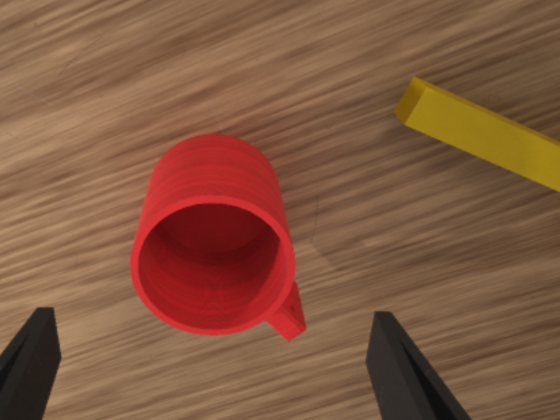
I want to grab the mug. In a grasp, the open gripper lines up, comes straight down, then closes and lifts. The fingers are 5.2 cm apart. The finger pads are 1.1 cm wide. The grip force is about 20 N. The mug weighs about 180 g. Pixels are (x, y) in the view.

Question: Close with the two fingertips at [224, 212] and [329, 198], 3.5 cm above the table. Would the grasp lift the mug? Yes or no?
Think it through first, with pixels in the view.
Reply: Way in: clear.
The fingers overlap it by 4.1 cm from their tips.
Width at the pads: 0.6 cm
Once gripped, the pads press on it about 10° from head-on.
Weight: about 180 g
Center of mass: [221, 232], 3.3 cm horizontally from the middle of where it's gripped
The pads can hold that.
Answer: Yes
